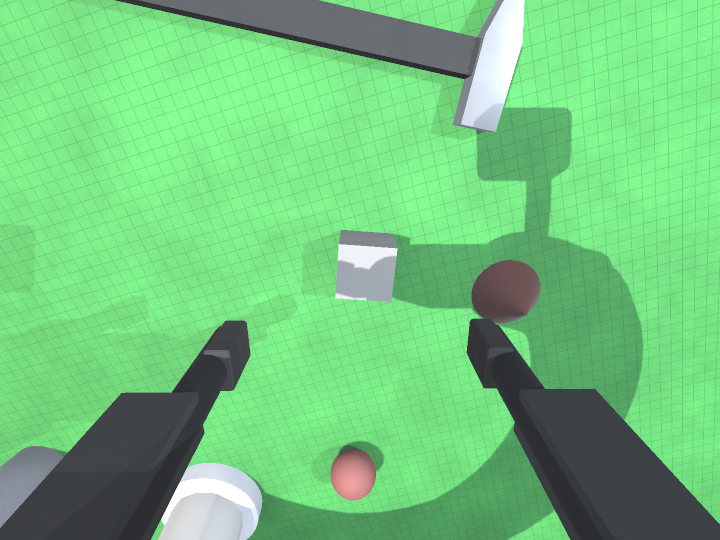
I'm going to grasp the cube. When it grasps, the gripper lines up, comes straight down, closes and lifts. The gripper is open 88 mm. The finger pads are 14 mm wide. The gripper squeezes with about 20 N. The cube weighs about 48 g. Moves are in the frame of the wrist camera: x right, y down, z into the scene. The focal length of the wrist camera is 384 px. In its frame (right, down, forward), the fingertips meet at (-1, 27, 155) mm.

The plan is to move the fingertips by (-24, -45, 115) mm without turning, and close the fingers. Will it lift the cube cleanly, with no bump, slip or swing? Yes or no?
No

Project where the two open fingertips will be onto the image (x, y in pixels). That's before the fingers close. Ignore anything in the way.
(262, 245) and (387, 244)
